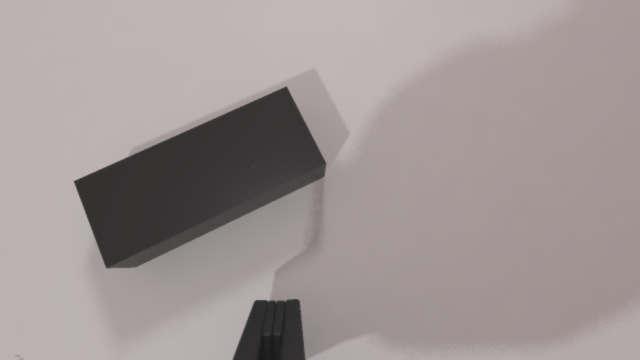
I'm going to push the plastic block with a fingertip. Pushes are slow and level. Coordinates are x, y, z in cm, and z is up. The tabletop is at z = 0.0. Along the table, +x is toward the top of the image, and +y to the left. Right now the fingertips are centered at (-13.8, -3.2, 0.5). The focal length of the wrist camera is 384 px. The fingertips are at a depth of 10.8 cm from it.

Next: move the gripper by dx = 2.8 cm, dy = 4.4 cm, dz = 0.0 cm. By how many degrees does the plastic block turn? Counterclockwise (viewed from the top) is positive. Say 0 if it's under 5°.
-26

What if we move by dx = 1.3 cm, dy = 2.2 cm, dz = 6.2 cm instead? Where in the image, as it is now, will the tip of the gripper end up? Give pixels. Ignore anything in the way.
(65, 310)
